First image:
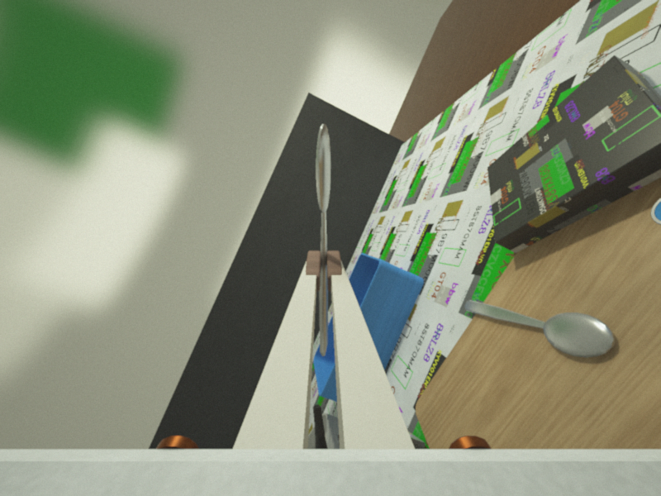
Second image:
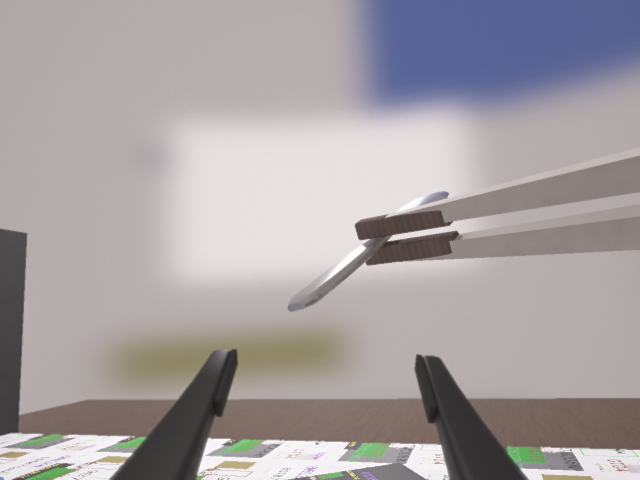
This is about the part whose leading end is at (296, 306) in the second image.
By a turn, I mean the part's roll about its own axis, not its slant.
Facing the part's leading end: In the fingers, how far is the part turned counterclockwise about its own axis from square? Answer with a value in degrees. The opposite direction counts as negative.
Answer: 9

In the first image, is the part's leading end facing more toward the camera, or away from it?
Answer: Away

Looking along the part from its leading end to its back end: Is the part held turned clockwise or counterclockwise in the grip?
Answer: Counterclockwise

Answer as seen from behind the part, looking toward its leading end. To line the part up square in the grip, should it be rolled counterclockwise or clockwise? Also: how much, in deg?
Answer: 9° counterclockwise
